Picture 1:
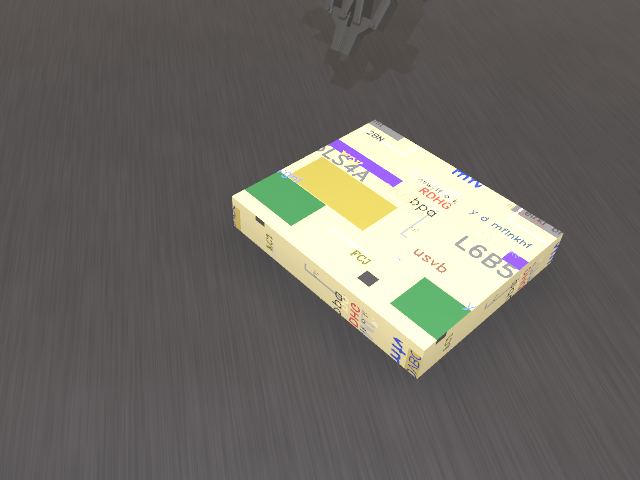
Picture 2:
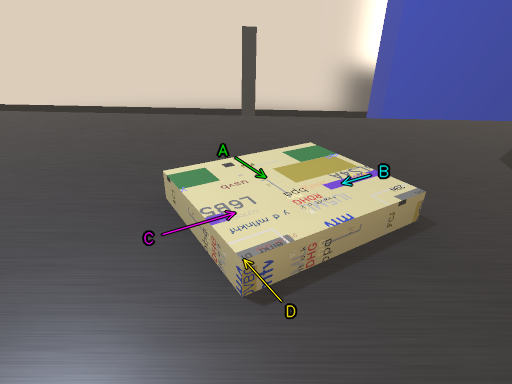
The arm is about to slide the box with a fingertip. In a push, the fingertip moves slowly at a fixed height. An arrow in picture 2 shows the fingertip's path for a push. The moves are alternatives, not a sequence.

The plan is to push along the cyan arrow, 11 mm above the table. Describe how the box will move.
It slides along with almost no turn.

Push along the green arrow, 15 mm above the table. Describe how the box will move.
It slides along with almost no turn.
